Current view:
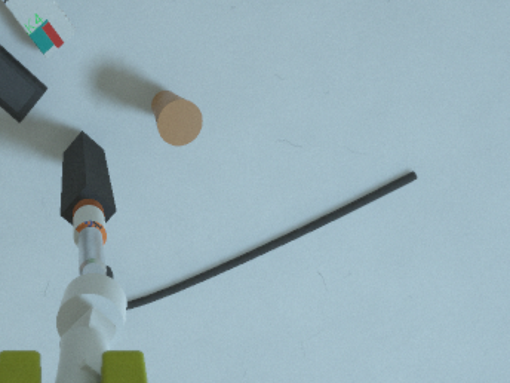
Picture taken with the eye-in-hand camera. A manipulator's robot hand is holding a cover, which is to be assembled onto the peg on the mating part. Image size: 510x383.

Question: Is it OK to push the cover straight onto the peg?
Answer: No. Swing the cover's tail end 7 degrees right, pivoting on its leading end. Shift the cover 1.8 mm farther from the camera. Then guide it straight on.
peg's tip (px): x=92, y=272
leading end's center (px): x=94, y=302
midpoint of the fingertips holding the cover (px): x=71, y=377
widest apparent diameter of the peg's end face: 21 px
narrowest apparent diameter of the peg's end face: 19 px
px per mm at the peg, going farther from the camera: 2.5
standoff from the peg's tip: 28.2 mm
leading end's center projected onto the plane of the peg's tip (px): x=92, y=268
